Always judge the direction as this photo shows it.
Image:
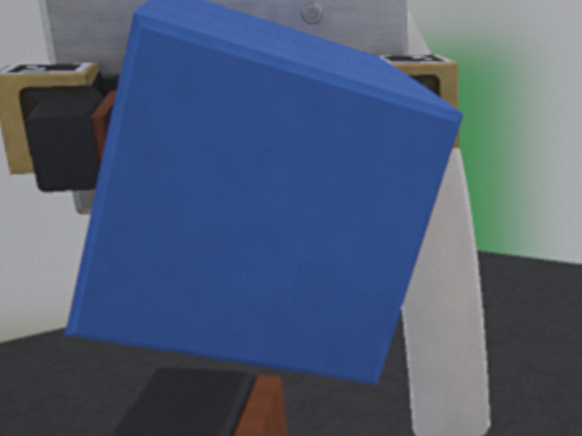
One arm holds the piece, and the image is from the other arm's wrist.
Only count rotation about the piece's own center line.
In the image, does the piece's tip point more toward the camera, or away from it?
toward

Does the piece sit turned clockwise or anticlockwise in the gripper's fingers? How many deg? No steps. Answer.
clockwise, 18.9°

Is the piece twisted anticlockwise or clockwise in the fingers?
clockwise
